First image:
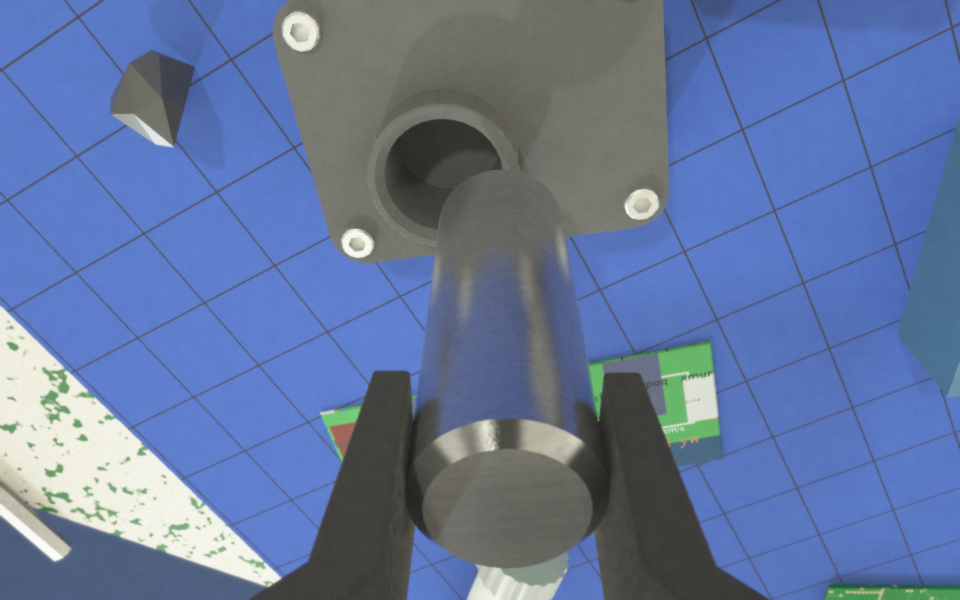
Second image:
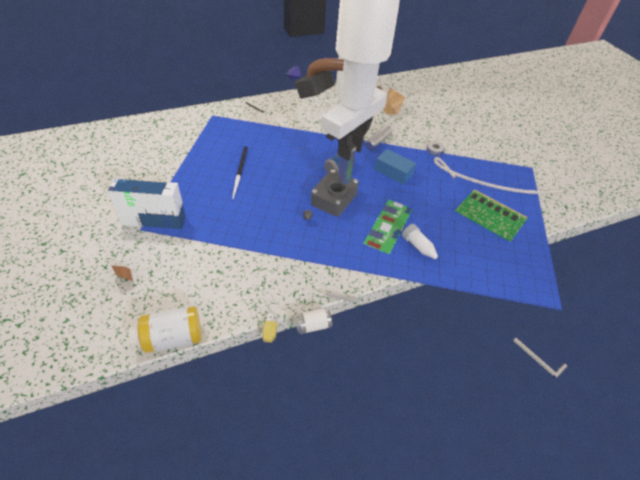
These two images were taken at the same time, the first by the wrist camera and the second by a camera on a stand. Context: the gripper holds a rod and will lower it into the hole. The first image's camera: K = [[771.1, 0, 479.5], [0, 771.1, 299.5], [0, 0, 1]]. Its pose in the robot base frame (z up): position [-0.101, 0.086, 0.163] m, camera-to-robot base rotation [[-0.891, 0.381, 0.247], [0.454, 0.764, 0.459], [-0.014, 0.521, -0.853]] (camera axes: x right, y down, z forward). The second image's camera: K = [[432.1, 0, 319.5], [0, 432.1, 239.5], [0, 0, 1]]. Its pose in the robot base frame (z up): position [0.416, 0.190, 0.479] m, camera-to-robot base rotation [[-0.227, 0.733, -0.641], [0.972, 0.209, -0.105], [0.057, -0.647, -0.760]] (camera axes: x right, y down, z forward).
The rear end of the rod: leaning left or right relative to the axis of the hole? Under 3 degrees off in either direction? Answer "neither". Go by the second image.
neither
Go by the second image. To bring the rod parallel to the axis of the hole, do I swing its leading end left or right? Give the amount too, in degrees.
right, 0.7 degrees
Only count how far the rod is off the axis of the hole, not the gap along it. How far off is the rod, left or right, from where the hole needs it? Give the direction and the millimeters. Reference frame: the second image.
9.0 mm right
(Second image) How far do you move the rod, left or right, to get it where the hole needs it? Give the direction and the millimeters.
9.0 mm left
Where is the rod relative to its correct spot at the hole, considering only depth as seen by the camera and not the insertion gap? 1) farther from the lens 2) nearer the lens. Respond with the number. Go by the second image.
1
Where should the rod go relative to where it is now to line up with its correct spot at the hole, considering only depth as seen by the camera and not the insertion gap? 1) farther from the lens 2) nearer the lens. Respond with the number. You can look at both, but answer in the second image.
2
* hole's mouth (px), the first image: [443, 180]
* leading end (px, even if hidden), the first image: [500, 222]
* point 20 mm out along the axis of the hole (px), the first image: [436, 229]
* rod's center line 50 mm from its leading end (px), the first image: [505, 415]
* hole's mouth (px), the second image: [337, 186]
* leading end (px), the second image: [344, 180]
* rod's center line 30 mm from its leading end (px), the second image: [346, 164]
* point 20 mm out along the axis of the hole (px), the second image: [338, 176]
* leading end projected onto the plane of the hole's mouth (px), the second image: [343, 184]
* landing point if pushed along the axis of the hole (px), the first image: [500, 201]
